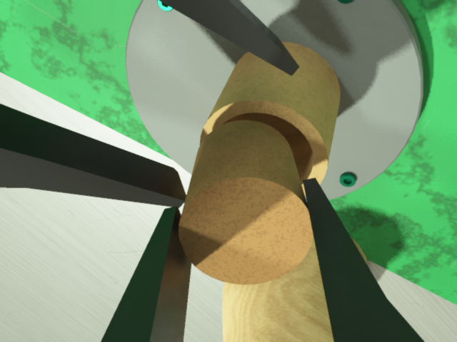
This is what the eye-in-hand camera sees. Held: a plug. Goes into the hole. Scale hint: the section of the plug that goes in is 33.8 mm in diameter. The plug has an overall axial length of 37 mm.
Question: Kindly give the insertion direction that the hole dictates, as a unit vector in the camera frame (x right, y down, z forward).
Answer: [0.26, -0.62, 0.74]
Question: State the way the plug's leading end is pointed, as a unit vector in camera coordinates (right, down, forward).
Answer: [0.02, -0.51, 0.86]
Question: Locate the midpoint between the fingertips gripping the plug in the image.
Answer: (245, 214)
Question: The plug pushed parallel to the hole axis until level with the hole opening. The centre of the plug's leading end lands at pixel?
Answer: (249, 152)
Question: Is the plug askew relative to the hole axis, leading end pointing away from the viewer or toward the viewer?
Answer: Away
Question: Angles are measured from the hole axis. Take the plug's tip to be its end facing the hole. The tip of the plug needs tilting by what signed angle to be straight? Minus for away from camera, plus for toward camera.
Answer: +13°
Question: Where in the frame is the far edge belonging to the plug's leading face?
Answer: (232, 203)
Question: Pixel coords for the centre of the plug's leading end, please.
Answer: (244, 164)
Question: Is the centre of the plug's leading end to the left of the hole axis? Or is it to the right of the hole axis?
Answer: Left
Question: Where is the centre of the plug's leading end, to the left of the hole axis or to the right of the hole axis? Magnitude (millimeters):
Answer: 4.5 mm left
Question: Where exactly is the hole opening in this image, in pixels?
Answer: (262, 156)
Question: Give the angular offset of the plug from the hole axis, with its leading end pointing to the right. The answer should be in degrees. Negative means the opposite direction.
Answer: -11
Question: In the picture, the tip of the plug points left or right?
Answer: left
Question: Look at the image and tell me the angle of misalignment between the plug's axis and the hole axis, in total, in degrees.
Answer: 17
